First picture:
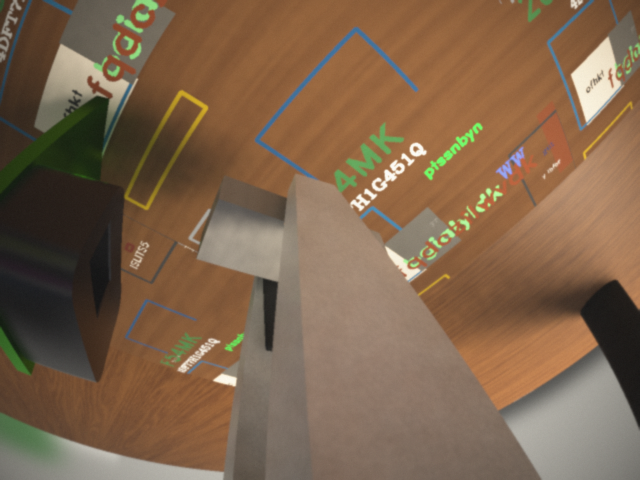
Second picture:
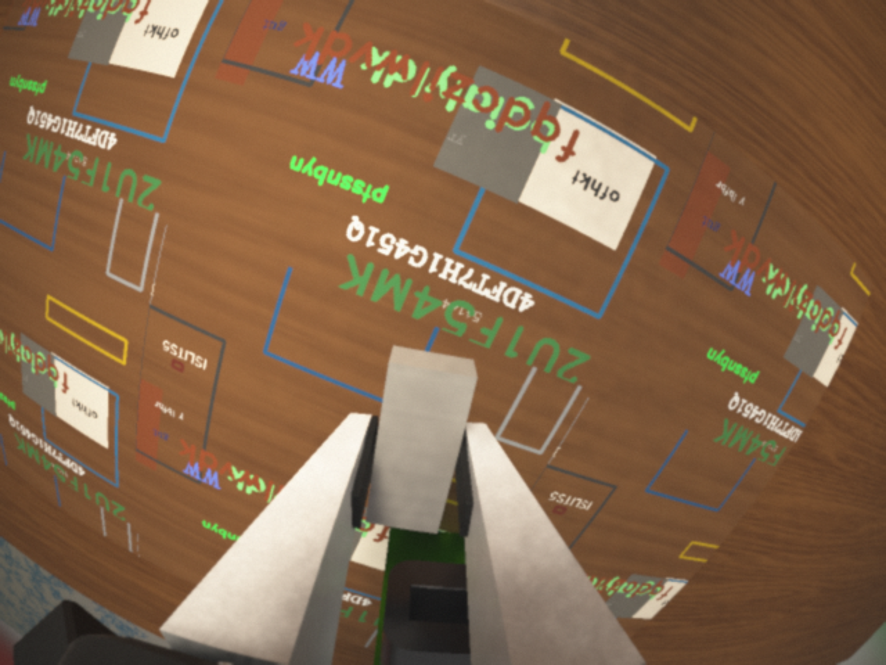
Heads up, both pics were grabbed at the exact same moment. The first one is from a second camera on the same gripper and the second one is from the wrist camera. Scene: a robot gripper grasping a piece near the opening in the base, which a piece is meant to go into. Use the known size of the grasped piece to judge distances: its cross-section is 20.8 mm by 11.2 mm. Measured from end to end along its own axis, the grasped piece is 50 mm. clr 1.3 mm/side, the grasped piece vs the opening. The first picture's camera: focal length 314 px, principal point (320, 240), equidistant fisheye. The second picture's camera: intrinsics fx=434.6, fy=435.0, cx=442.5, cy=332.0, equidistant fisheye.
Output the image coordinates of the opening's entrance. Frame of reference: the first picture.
(101, 272)

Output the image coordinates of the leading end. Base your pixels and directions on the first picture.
(209, 217)

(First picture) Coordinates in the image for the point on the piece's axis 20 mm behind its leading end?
(278, 239)

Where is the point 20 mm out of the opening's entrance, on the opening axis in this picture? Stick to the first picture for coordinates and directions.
(171, 290)

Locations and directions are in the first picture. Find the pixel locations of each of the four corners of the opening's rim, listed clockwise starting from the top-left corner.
(110, 222), (110, 280), (97, 317), (90, 261)

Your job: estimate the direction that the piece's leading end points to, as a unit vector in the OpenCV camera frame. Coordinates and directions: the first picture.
[-0.86, -0.29, -0.41]

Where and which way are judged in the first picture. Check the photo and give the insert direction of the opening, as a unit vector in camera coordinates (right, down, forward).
[-0.89, -0.25, -0.39]

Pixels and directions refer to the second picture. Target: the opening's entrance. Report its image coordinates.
(448, 604)

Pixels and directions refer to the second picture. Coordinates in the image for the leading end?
(402, 515)

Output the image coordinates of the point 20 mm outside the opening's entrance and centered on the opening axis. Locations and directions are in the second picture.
(458, 564)

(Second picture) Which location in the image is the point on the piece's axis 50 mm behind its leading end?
(433, 362)

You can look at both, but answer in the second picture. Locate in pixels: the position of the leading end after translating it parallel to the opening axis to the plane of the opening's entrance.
(395, 569)

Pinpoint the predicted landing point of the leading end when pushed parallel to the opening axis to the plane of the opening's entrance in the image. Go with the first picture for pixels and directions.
(119, 192)

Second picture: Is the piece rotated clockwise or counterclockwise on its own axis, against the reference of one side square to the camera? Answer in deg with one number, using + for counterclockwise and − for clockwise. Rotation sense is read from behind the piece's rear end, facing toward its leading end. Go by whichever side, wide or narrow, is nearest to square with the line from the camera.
4

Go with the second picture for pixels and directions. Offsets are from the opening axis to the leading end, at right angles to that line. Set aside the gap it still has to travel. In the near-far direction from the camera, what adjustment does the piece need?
Move it nearer the camera.

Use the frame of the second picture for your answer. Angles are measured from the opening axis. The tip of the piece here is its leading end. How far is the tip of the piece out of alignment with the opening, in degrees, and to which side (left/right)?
3 degrees, left
